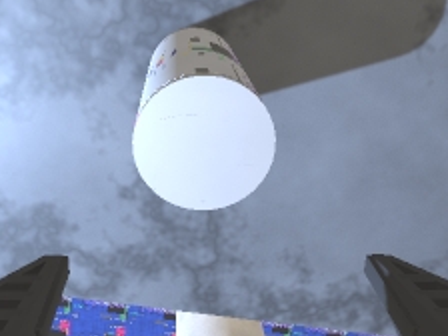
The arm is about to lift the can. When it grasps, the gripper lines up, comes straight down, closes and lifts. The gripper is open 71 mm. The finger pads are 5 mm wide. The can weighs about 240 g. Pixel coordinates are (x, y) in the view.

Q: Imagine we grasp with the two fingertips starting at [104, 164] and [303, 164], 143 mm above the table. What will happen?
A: The fingers miss it, and close on air.
